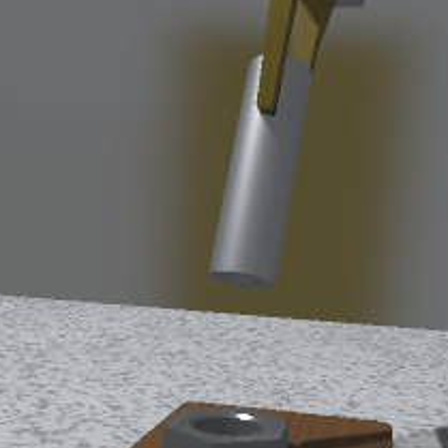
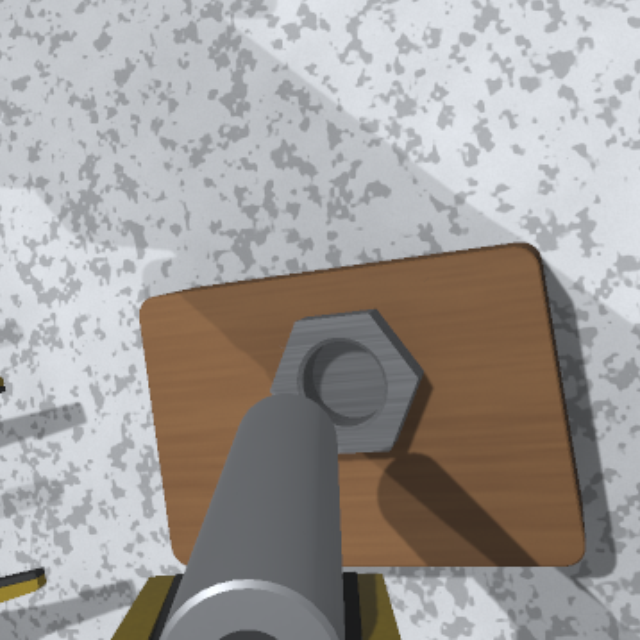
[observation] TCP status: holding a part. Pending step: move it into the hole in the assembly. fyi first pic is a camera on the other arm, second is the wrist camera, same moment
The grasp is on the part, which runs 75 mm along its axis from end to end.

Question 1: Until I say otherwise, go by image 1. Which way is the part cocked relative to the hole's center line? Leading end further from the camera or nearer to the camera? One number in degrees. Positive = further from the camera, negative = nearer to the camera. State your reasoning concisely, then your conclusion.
If it were straight, the part would be seen about 86° from end-on
It's seen about 102° from end-on
Its back end leans 102 - 86 = 16° further from the camera, so its leading end points nearer to the camera
Final answer: -16
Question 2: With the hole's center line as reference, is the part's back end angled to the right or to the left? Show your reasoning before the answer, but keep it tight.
Leading end at [241, 280]
50 mm back along its center line: [268, 137]
If it were straight, that would be at [250, 122]
The difference has a component of 19.7 px to the right
At about 3.06 px/mm, that's 19.7 / 3.06 = 6.4 mm
Its back end leans asin(6.4 / 50) = 7° that way, so its leading end points to the left
Final answer: Right
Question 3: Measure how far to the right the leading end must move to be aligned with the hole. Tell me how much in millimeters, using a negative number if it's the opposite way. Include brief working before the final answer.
Leading end at [241, 280], hole at [228, 423]
Gap along the axis ≈ 47.3 mm
Pushed straight in, it lands at [234, 422]
Its miss has a component of 6.0 px to the right
Scale that way ≈ 3.04 px/mm
Offset = 6.0 / 3.04 = 2.0 mm
Final answer: -2.0
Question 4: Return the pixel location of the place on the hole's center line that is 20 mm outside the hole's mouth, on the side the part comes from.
[231, 363]
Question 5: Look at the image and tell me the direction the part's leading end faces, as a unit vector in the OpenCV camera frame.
[-0.18, 0.97, -0.18]
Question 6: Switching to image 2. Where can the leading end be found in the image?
[286, 443]
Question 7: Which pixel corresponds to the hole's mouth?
[341, 384]
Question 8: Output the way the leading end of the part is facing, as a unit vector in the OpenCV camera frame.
[0.03, -0.03, 1.00]
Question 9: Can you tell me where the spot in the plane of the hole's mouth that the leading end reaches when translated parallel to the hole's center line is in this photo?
[346, 390]
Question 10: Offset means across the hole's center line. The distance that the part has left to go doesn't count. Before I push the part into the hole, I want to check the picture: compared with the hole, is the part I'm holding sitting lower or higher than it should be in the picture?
lower
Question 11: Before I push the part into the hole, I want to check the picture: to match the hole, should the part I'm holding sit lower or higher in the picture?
higher
